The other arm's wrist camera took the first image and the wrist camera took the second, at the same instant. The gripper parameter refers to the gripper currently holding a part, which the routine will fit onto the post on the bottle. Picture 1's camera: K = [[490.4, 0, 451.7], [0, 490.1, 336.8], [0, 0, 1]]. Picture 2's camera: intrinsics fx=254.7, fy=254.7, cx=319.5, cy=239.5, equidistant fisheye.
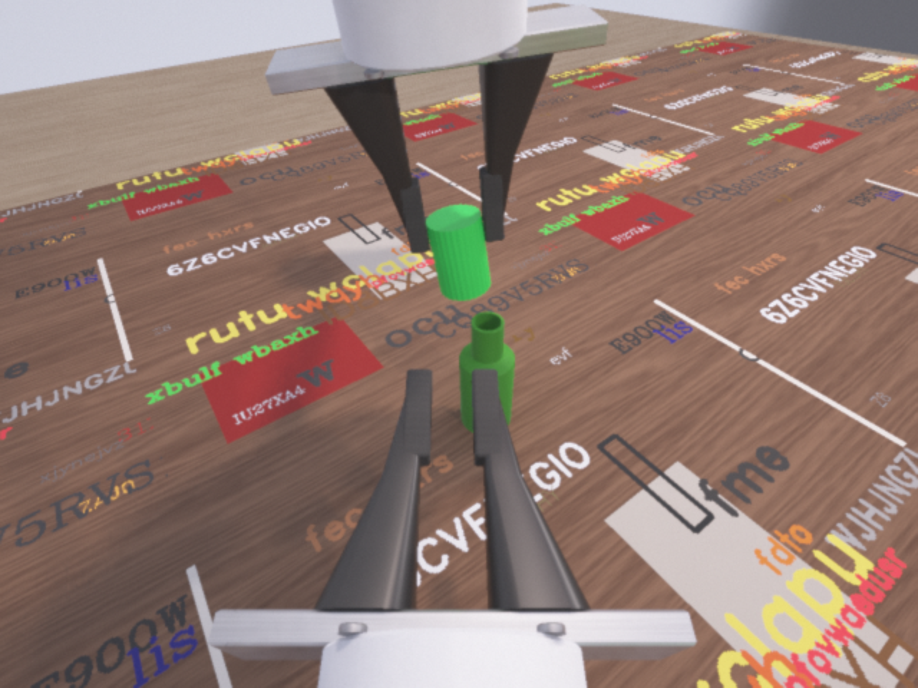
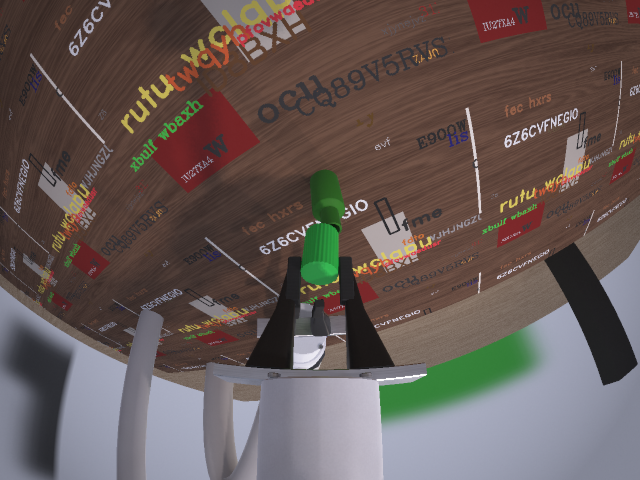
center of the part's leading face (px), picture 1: [465, 285]
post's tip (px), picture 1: [487, 321]
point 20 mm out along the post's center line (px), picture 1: [488, 281]
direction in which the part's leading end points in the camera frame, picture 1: [0.17, 0.75, 0.63]
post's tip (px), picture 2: [331, 230]
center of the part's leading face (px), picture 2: [322, 235]
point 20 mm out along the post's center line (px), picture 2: [335, 251]
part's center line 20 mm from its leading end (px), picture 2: [320, 259]
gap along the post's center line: 13.2 mm
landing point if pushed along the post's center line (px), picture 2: [320, 221]
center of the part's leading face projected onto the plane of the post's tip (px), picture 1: [466, 311]

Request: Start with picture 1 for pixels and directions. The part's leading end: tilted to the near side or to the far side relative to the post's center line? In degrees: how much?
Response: 1° to the near side

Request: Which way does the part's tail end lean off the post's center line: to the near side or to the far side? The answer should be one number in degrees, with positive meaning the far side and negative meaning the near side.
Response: 1

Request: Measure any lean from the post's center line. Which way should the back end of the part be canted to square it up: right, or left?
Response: It should be canted right.

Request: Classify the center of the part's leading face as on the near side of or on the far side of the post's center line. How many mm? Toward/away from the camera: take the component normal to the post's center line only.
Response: 7.1 mm to the far side

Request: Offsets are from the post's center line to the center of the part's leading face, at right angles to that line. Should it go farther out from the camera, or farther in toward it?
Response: Farther in toward the camera, 7.1 mm.

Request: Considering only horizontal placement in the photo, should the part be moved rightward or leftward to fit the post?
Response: It should be moved rightward.

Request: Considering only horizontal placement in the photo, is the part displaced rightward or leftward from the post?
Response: It's displaced leftward.
